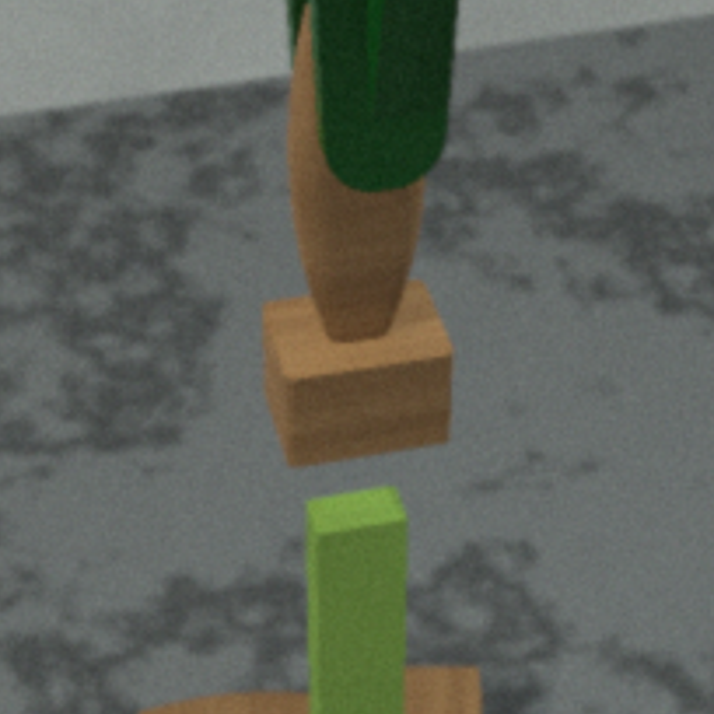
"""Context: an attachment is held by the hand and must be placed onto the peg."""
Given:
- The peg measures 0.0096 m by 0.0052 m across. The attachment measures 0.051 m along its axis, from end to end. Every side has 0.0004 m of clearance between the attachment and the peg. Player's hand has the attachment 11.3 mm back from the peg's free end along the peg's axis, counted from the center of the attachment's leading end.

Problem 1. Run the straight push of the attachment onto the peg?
Yes. It's lined up and straight, so push it straight on.

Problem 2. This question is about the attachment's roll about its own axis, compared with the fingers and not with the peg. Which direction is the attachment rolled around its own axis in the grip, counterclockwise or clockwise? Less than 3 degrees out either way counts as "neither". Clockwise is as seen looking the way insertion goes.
neither
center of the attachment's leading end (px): (356, 418)
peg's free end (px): (356, 500)
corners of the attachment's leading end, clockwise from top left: (263, 392), (420, 368), (452, 444), (288, 471)
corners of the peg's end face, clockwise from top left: (320, 498), (386, 486), (392, 503), (326, 515)
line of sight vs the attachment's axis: 48 degrees
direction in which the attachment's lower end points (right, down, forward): [-0.04, 0.76, 0.65]
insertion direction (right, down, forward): [-0.04, 0.76, 0.65]
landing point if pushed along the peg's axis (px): (356, 500)
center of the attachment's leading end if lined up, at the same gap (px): (356, 418)
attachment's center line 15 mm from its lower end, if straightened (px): (356, 299)
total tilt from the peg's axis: 0 degrees
